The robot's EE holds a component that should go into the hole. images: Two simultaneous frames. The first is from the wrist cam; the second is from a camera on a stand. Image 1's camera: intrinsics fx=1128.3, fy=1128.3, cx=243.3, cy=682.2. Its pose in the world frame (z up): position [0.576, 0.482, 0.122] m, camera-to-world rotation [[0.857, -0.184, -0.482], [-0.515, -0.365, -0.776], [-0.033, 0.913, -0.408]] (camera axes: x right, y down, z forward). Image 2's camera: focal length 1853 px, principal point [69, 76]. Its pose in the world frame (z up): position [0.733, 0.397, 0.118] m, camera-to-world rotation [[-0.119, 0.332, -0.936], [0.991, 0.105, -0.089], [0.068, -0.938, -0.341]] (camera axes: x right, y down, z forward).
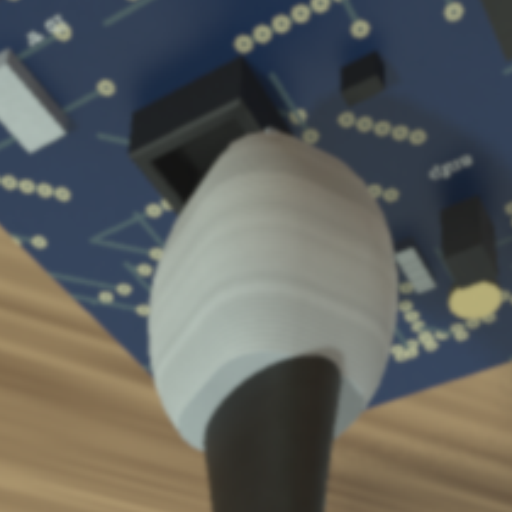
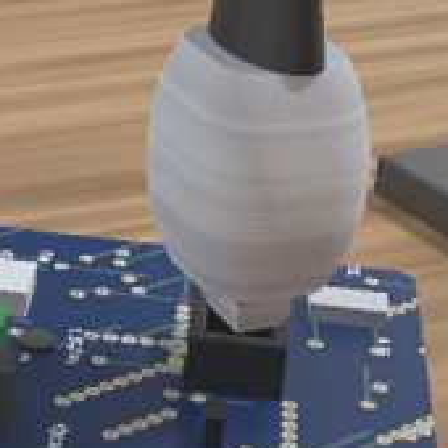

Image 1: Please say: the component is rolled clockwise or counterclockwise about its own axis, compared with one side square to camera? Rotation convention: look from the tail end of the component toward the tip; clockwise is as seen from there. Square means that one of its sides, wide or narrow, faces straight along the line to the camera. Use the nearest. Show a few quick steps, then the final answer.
Across its tip, its midline runs from [250, 153] to [292, 174]
Square to the camera, that would run from [246, 164] to [296, 164]
So it's rolled about 30° clockwise
Final answer: clockwise
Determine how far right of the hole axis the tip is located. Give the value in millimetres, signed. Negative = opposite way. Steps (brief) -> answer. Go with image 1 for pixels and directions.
Tip at [271, 164], hole at [210, 168]
Gap along the axis ≈ 4.3 mm
Pushed straight in, it lands at [272, 137]
Its miss has a component of 60.2 px right
Scale that way ≈ 8.44 px/mm
Offset = 60.2 / 8.44 = 7.1 mm
Final answer: 7.1
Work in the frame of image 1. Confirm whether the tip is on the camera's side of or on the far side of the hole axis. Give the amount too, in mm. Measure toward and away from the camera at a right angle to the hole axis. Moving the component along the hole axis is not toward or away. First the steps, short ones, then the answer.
Image 1: tip at [271, 164], hole at [210, 168]
Image 2: tip at [242, 313], hole at [240, 313]
Let g be the gap along the axis, d the offset away from image 1's camera, and s the offset to the right in image 1
s ≈ 7.1 mm
In image 1 it looks -1.0 mm out along the axis: 0.66 g + 0.75 d - 0.03 s = -1.0
In image 2 it looks 0.3 mm across the axis (right is positive): -0.84 d - 0.54 s = 0.3
Solving: g = 4.4 mm, d = -4.9 mm
Final answer: camera's side, 4.9 mm
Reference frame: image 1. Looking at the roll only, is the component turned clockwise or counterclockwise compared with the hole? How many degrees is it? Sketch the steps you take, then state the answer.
Across its tip, its midline runs from [250, 153] to [292, 174]
Matched to the hole, that would run from [259, 146] to [283, 181]
So it's rolled about 29° counterclockwise
Final answer: counterclockwise, 29°
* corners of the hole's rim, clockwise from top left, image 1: [150, 162], [234, 120], [271, 174], [189, 211]
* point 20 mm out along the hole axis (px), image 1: [202, 296]
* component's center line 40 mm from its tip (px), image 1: [269, 456]
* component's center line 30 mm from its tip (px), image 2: [261, 85]
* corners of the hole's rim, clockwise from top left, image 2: [209, 288], [274, 296], [272, 338], [204, 330]
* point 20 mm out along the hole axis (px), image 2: [256, 169]
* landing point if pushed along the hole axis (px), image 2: [239, 344]
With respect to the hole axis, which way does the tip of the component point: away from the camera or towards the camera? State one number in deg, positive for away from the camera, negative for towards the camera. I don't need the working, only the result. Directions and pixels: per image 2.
0
